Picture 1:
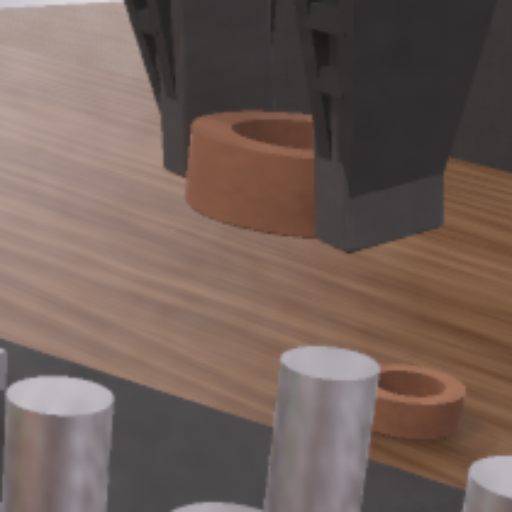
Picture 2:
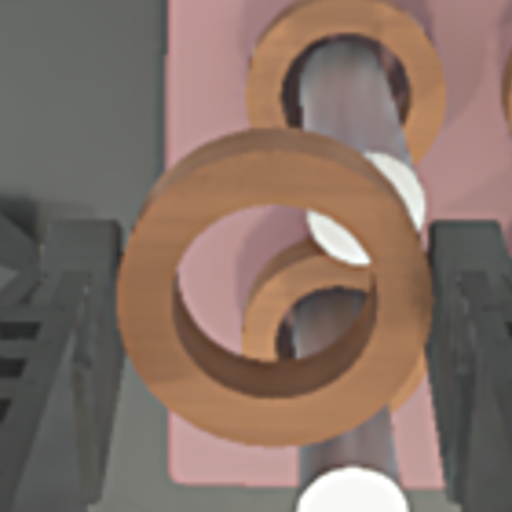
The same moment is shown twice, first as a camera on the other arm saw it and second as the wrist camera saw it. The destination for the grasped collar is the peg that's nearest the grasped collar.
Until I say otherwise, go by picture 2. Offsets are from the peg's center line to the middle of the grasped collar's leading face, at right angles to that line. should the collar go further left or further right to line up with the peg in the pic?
further right
